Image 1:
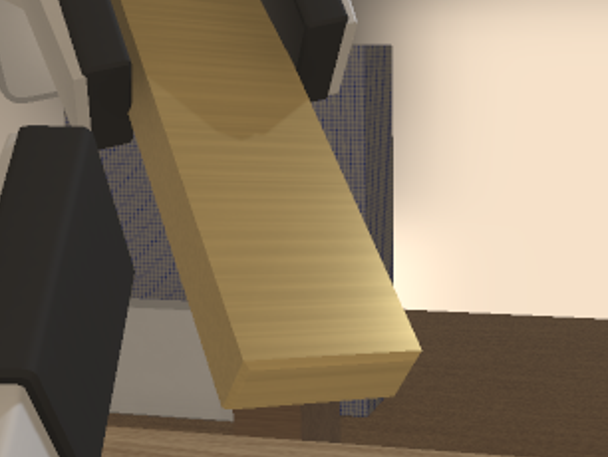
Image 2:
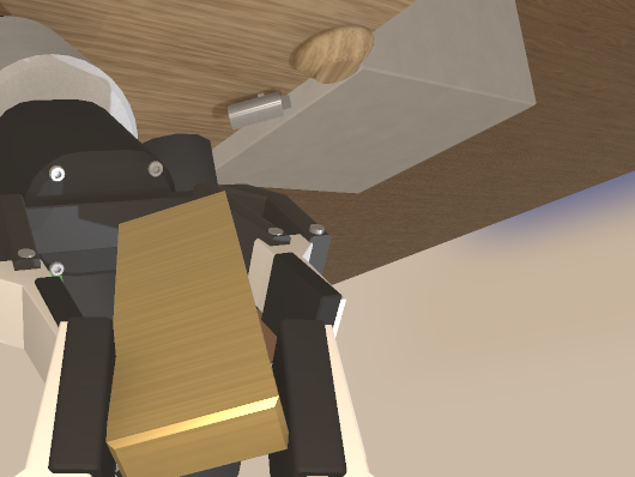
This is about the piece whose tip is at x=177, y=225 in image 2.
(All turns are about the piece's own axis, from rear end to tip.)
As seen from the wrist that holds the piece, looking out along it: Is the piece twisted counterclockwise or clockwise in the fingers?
Counterclockwise

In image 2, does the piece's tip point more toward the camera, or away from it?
Away

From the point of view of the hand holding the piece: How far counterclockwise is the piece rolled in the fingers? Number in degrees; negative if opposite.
18

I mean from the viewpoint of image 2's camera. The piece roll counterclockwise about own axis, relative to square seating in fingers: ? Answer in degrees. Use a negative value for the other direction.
18
